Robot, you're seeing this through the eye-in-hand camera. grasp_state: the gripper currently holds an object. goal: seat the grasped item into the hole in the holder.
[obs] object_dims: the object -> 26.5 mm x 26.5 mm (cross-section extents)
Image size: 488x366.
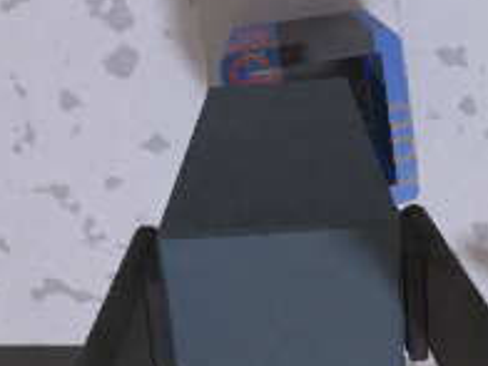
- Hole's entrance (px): (321, 130)
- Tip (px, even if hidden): (282, 147)
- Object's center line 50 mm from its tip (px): (284, 244)
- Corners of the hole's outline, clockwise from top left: (242, 72), (381, 52), (397, 184), (262, 205)
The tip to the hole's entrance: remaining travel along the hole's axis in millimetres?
Hard to tell when looking along the axis: probably 6 to 26 mm. A look from the side would help.
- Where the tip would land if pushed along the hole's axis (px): (281, 126)
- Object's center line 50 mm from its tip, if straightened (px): (289, 231)
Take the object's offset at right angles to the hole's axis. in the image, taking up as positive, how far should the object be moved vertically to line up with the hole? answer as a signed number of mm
-1 mm
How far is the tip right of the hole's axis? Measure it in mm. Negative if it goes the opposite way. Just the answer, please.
-9
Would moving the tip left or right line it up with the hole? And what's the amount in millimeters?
Right, 9 mm
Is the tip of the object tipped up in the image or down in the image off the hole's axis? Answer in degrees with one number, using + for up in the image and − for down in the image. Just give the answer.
2
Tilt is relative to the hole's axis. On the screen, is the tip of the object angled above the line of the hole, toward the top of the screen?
Yes
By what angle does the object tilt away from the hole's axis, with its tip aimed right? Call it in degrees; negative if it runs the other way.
1
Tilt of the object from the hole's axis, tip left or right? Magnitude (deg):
Right, 1°
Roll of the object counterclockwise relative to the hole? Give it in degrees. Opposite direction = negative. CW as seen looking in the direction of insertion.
-4
